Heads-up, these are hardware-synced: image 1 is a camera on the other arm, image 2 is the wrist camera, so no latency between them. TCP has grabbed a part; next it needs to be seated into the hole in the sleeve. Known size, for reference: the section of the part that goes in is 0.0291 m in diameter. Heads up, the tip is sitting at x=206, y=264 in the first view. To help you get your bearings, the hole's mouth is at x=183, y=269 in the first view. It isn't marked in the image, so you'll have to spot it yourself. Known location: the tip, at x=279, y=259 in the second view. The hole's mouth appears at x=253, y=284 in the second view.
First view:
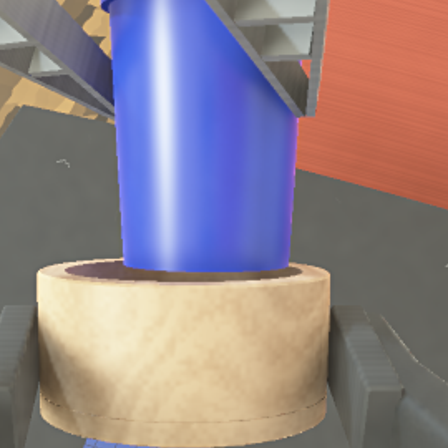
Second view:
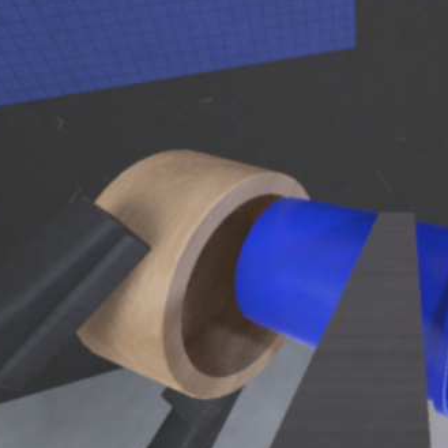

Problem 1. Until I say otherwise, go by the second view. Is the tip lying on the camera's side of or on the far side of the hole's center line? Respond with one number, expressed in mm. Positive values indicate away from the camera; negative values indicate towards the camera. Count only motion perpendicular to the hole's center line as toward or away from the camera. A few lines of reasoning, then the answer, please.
The second view: tip at x=279, y=259, hole at x=253, y=284
The first view: tip at x=206, y=264, hole at x=183, y=269
Let g be the gap along the axis, d the offset away from the second view's camera, and s the offset downward in the second view
s ≈ -6.9 mm
In the second view it looks 3.2 mm out along the axis: 0.83 g + 0.55 d + 0.02 s = 3.2
In the first view it looks 3.9 mm across the axis (right is positive): 0.97 d + 0.23 s = 3.9
Solving: g = 0.3 mm, d = 5.7 mm
=> +5.7
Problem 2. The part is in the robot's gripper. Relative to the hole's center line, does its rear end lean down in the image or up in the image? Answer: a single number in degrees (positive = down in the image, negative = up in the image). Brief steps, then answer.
Tip at x=279, y=259
30 mm back along its center line: x=399, y=297
If it were straight, that would be at x=399, y=297
The difference has a component of 0.0 px down in the image
At about 4.88 px/mm, that's 0.0 / 4.88 = 0.0 mm
Its rear end leans asin(0.0 / 30) = 0° that way
=> 0
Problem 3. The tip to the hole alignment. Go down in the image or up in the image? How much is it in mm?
down, 6.9 mm
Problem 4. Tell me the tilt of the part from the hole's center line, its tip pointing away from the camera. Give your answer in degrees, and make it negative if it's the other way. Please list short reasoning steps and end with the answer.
If it were straight, the part would be seen about 58° from end-on
It's seen about 58° from end-on
Its rear end leans 58 - 58 = 0°
=> 0
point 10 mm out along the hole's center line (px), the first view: x=184, y=209
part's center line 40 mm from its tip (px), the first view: x=206, y=38
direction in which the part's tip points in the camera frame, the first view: [0.00, 0.98, 0.19]
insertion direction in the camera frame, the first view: [0.00, 0.98, 0.19]
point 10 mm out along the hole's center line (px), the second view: x=292, y=298
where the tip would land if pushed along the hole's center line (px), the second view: x=279, y=259
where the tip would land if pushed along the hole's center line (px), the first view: x=206, y=264
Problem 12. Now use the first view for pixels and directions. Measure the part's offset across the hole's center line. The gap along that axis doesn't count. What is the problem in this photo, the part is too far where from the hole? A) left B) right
B
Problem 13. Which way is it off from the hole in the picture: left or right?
Right
